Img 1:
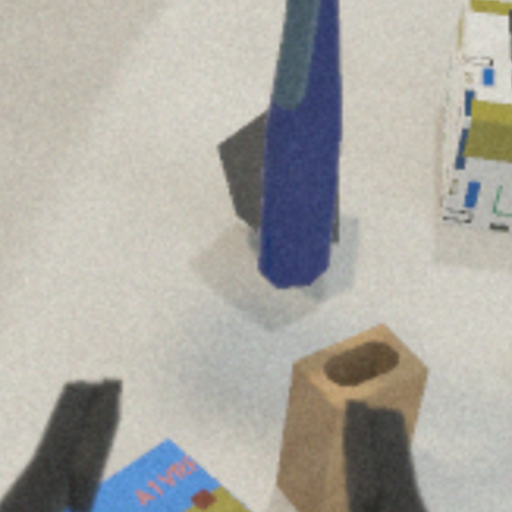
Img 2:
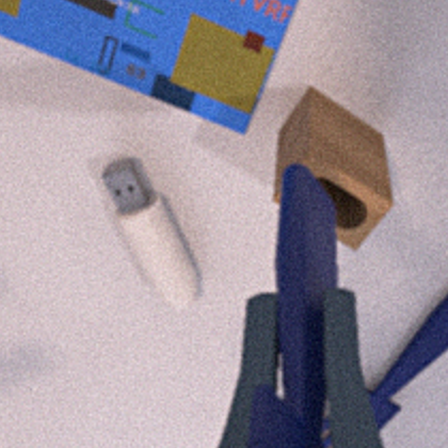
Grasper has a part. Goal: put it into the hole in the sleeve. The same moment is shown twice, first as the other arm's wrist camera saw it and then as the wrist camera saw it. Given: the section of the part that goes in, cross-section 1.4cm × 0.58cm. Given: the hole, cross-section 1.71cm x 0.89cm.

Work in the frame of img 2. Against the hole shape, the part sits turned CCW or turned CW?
CW

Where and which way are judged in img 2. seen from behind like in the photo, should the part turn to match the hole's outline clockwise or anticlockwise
anticlockwise

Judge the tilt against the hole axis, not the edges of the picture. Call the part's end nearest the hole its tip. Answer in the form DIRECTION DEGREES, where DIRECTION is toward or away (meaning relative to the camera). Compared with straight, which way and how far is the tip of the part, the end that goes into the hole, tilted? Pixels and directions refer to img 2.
away 3

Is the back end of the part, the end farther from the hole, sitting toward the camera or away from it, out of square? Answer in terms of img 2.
Toward the camera

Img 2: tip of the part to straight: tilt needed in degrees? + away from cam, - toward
-3°

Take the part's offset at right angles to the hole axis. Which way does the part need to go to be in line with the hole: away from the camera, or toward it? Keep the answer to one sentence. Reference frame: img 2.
It needs to go away from the camera.

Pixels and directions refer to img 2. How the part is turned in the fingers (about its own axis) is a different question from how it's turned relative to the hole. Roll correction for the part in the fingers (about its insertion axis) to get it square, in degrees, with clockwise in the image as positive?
29°

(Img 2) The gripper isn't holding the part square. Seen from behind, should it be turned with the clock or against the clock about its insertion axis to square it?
It should be turned with the clock.

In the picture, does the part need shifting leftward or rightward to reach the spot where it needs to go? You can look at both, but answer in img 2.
It needs shifting rightward.

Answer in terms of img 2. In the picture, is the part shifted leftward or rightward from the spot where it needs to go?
It's shifted leftward.
